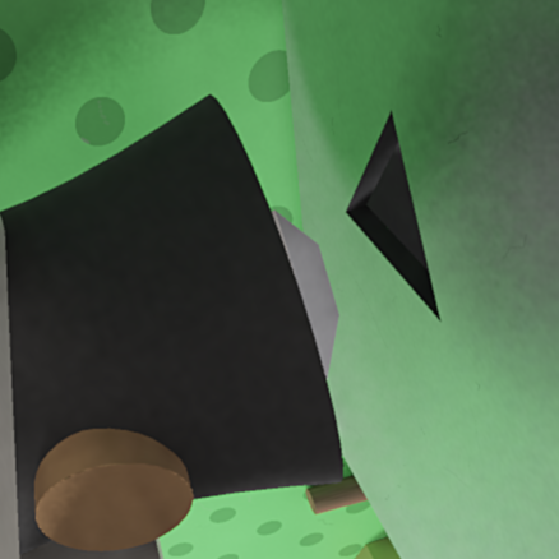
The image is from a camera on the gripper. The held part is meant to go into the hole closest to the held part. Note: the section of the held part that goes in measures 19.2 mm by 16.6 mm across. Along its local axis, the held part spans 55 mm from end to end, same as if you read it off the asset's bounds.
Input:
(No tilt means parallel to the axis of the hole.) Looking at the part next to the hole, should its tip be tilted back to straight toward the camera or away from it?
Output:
Its tip should be tilted back away from the camera.
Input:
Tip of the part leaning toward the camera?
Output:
Yes
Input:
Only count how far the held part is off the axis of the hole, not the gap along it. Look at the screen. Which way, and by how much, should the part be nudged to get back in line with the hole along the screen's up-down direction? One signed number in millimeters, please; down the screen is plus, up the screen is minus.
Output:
-4 mm
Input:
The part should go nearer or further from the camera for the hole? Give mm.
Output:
Further, 4 mm.
